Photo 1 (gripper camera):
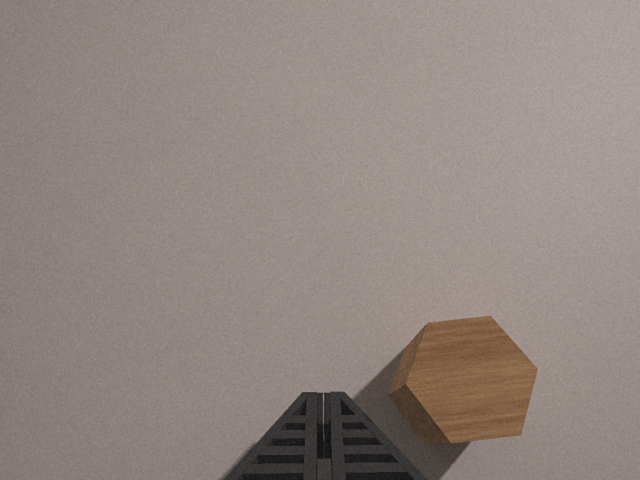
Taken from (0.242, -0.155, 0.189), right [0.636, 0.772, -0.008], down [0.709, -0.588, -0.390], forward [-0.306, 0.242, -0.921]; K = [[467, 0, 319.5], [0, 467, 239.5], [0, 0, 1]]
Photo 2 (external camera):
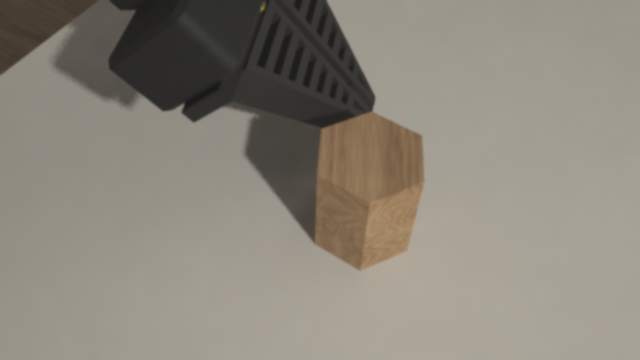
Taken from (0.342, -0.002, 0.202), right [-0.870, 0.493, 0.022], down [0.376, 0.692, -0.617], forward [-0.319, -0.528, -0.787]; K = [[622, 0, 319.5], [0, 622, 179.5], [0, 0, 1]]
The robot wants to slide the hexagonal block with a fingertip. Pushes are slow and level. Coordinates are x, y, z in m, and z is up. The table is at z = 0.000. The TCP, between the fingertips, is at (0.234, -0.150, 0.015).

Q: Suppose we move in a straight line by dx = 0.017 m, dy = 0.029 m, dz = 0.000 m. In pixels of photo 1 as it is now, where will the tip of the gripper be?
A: (416, 392)

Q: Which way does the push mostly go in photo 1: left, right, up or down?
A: right

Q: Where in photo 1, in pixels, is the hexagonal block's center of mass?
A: (453, 383)

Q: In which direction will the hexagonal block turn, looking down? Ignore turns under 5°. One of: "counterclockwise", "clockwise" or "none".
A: none

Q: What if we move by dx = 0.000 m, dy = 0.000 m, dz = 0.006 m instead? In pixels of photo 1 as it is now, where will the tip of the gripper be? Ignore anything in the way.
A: (323, 408)

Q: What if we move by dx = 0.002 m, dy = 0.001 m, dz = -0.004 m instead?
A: (329, 414)

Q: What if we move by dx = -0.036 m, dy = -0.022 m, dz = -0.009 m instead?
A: (218, 371)
